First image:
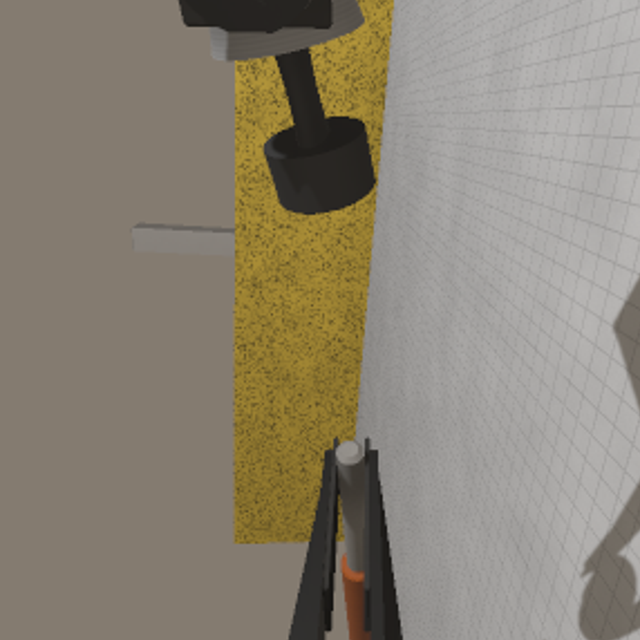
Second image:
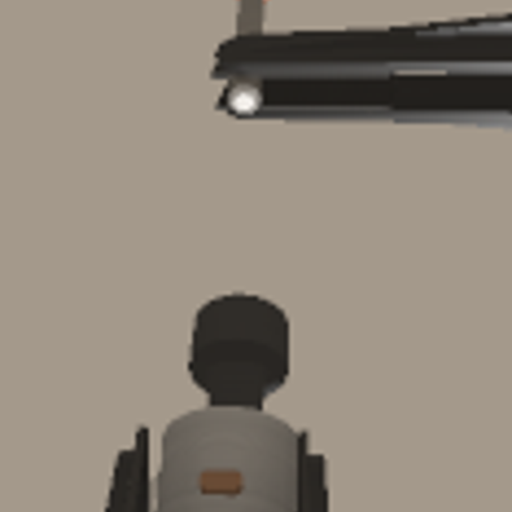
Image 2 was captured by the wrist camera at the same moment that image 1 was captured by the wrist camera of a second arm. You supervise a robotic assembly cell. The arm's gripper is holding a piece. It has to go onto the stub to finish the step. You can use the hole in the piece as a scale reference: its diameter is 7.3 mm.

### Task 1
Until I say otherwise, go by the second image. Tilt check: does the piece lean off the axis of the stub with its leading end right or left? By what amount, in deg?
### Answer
right, 1°

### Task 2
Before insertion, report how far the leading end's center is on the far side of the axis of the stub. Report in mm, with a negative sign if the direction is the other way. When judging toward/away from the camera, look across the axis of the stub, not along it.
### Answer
0.1

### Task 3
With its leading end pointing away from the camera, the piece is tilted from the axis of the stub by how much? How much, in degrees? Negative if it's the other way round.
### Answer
-10

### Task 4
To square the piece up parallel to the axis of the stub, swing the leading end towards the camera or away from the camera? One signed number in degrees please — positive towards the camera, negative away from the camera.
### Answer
-10

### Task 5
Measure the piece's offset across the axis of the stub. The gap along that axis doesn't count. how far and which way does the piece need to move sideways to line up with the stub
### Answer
2.2 mm left

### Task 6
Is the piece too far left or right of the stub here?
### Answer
right

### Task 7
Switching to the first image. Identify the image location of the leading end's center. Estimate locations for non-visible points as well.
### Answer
(327, 190)

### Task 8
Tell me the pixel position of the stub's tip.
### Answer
(349, 449)

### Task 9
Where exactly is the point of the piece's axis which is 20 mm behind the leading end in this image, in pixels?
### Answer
(291, 46)

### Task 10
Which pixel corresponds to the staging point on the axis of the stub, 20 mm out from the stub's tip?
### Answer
(346, 395)

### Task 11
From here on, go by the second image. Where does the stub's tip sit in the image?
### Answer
(244, 102)

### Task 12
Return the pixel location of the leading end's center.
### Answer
(242, 324)

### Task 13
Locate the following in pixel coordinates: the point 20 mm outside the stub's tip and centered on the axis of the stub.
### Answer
(240, 151)

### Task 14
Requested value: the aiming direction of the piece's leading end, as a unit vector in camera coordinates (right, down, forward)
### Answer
[0.03, -0.63, 0.78]

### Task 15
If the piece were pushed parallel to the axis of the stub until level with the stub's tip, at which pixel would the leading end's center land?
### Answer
(254, 103)

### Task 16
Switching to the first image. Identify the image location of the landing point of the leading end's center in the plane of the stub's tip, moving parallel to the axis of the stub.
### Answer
(347, 457)
